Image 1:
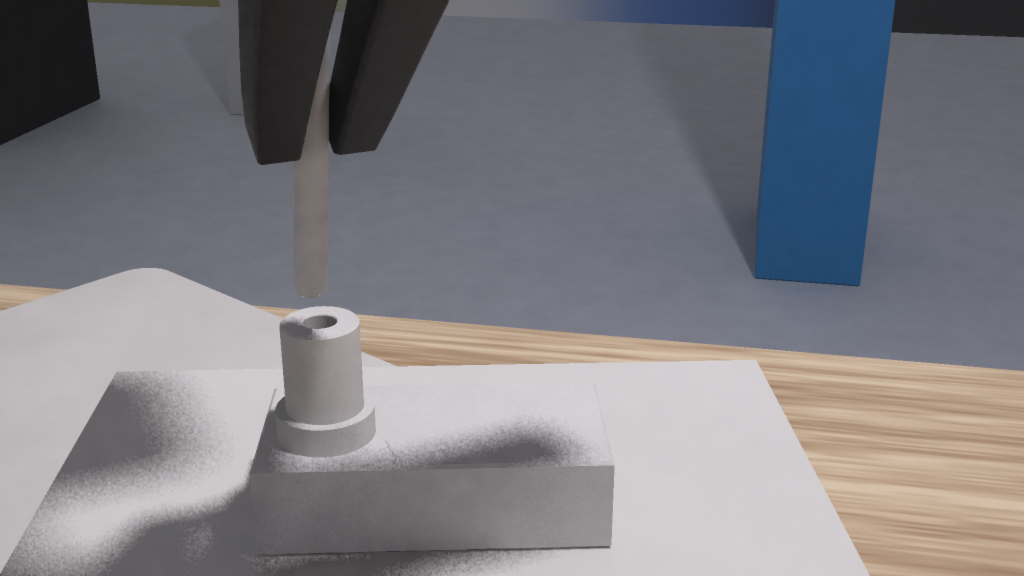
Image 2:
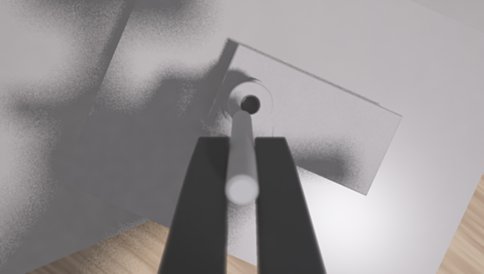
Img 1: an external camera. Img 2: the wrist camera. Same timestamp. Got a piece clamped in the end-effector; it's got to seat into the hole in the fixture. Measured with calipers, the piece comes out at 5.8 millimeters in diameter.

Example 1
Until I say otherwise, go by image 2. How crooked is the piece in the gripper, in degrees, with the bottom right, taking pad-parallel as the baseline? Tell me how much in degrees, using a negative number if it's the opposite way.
0
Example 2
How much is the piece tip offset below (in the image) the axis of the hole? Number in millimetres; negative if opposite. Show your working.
Bottom at (242, 119), hole at (250, 104)
Gap along the axis ≈ 8.3 mm
Pushed straight in, it lands at (242, 119)
Its miss has a component of 14.6 px down in the image
Scale that way ≈ 3.16 px/mm
Offset = 14.6 / 3.16 = 4.6 mm
Answer: +4.6
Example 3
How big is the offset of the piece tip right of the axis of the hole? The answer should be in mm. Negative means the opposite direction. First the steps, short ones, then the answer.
Bottom at (242, 119), hole at (250, 104)
Gap along the axis ≈ 8.3 mm
Pushed straight in, it lands at (242, 119)
Its miss has a component of 8.3 px left
Scale that way ≈ 3.15 px/mm
Offset = 8.3 / 3.15 = 2.6 mm
Answer: -2.6
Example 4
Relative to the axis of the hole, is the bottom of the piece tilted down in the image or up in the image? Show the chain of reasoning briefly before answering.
Bottom at (242, 119)
50 mm back along its center line: (242, 178)
If it were straight, that would be at (241, 122)
The difference has a component of 55.6 px down in the image
At about 5.26 px/mm, that's 55.6 / 5.26 = 10.6 mm
Its rear end leans asin(10.6 / 50) = 12° that way, so its bottom points up in the image
Answer: Up
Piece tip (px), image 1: (310, 291)
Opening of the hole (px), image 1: (319, 321)
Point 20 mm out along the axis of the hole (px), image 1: (312, 218)
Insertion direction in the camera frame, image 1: [0.00, 0.92, 0.39]
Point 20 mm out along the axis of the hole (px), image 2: (251, 103)
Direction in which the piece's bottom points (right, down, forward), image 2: [0.00, -0.26, 0.97]
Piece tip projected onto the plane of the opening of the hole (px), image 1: (313, 333)
